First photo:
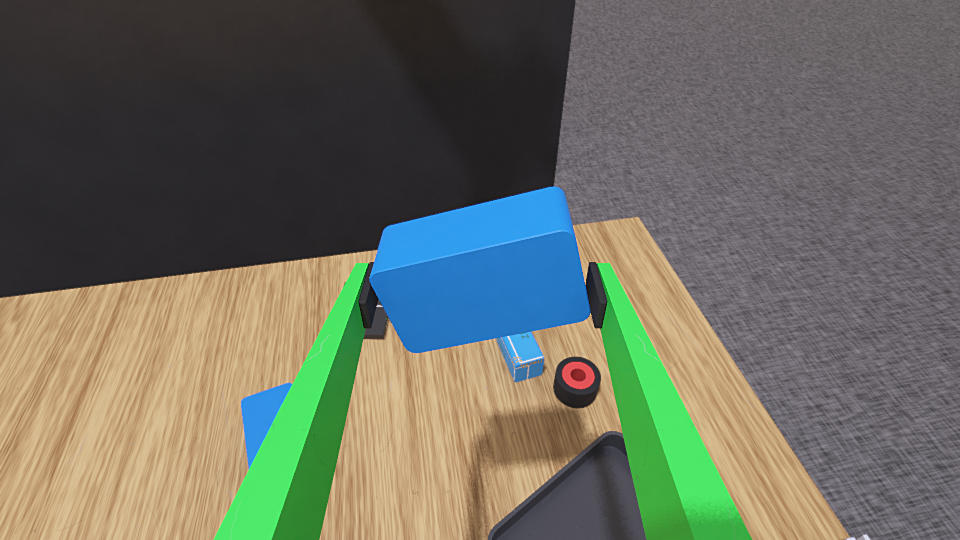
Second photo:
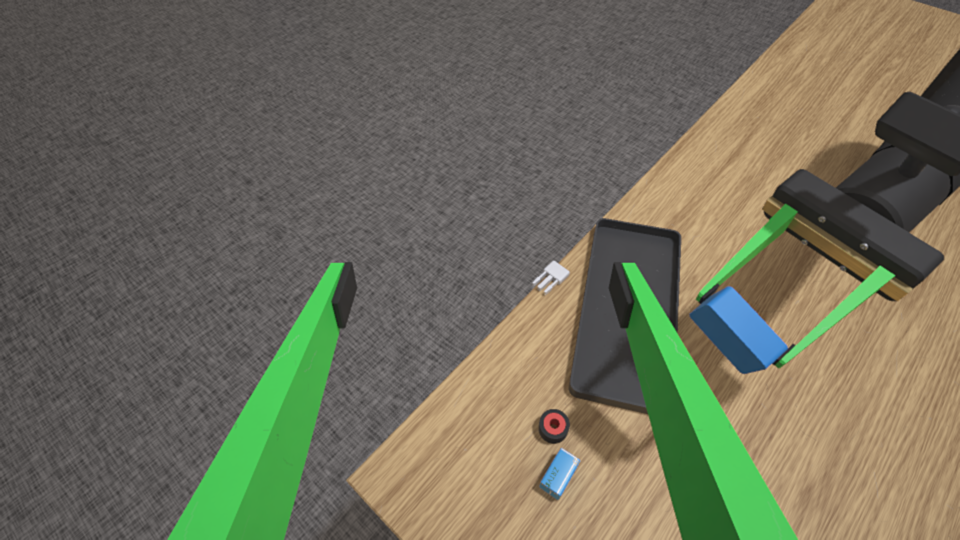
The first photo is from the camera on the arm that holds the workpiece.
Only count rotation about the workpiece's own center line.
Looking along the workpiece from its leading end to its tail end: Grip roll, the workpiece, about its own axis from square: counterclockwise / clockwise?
Clockwise
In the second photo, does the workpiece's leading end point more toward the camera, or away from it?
Toward
